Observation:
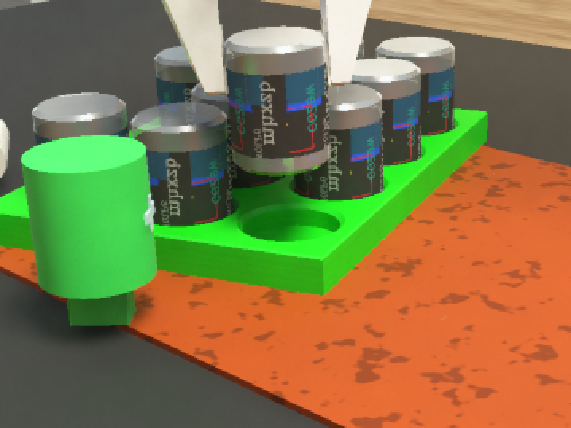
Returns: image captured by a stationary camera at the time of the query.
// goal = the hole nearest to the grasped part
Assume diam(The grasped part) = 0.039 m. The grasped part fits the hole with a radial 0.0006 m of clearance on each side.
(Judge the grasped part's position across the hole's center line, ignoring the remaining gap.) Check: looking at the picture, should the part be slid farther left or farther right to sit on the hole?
Farther right

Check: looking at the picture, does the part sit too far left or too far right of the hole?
Too far left
